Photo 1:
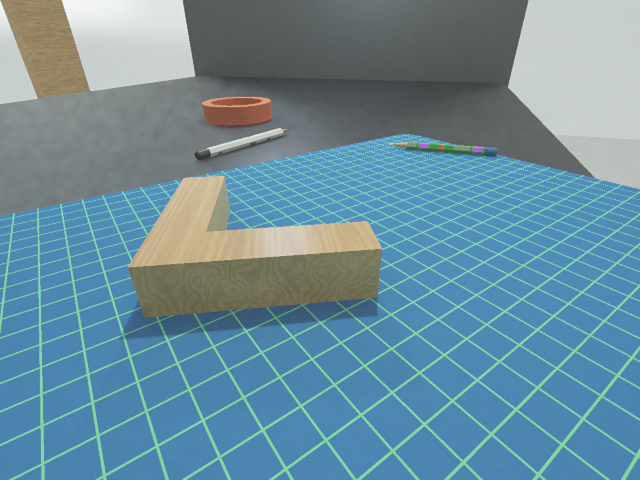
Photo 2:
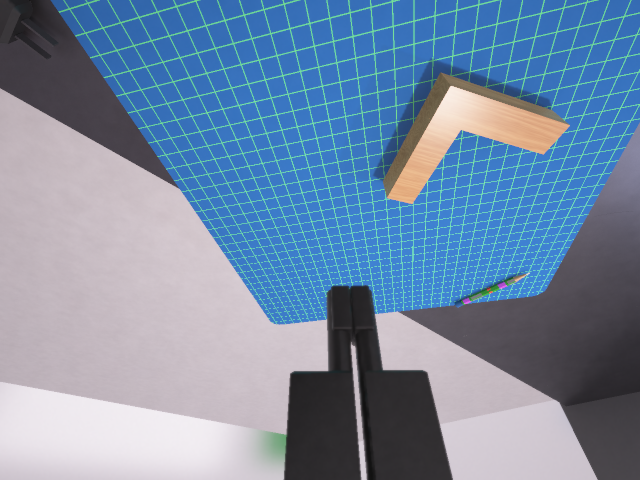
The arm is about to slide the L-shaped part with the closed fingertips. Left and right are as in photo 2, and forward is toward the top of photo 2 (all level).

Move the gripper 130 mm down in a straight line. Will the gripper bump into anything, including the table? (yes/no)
no
